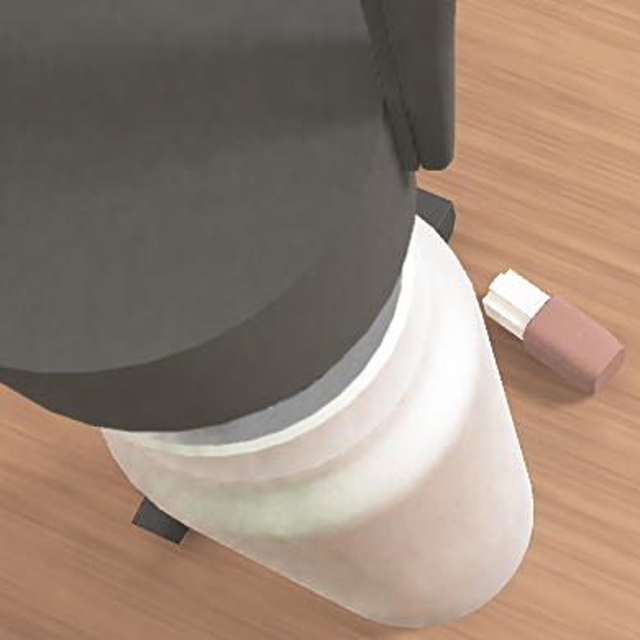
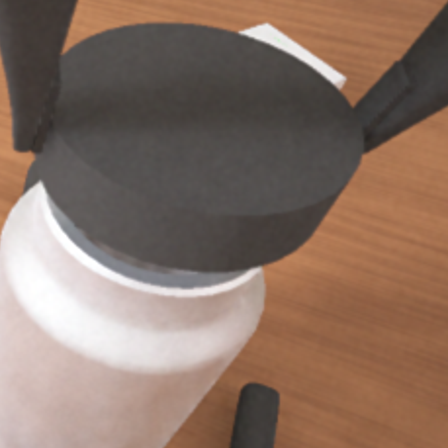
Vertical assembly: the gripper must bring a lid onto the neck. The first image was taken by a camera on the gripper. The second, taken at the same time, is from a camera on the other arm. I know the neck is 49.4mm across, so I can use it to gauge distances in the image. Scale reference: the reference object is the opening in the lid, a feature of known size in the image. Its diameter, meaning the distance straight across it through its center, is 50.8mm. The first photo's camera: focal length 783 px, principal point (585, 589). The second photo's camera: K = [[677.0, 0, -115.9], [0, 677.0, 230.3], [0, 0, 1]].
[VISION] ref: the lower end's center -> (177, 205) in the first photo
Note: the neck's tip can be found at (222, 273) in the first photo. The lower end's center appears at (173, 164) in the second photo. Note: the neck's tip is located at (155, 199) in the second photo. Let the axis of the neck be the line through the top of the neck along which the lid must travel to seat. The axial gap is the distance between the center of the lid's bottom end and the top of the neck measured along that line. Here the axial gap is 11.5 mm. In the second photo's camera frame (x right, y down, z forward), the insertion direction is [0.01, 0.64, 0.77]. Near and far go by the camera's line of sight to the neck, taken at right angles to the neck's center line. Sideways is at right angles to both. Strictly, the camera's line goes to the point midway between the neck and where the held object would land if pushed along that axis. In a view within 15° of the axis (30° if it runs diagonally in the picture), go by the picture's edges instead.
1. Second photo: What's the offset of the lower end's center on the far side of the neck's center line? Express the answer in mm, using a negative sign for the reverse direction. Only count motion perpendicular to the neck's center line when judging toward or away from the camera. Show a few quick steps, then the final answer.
The second photo: lower end at (173, 164), neck at (155, 199)
The first photo: lower end at (177, 205), neck at (222, 273)
Let g be the gap along the axis, d the offset away from the second photo's camera, and s the offset to the right in the second photo
s ≈ 0.4 mm
In the second photo it looks 7.6 mm out along the axis: 0.72 g + 0.69 d = 7.6
In the first photo it looks 0.9 mm across the axis (right is positive): -0.92 d - 0.38 s = 0.9
Solving: g = 11.7 mm, d = -1.1 mm
Final answer: -1.1
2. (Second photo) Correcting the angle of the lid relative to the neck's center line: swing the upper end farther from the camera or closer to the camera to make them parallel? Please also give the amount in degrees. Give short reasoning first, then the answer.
If it were straight, the lid would be seen about 49° from end-on
It's seen about 50° from end-on
Its upper end leans 50 - 49 = 1° farther from the camera, so its lower end points closer to the camera
Final answer: Closer, 1°
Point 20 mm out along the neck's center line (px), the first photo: (130, 160)
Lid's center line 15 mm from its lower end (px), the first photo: (97, 103)
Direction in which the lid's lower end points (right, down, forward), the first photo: [0.00, 0.17, 0.99]
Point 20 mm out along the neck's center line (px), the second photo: (186, 129)
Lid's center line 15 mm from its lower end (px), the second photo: (196, 105)
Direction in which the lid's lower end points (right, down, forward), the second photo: [0.03, 0.66, 0.75]
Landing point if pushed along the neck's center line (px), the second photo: (156, 202)
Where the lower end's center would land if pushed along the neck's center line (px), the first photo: (224, 265)
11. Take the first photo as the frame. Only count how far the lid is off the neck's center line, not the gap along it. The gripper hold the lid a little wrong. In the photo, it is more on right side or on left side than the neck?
Right side
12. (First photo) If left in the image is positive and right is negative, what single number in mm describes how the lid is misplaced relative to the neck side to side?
-0.9 mm
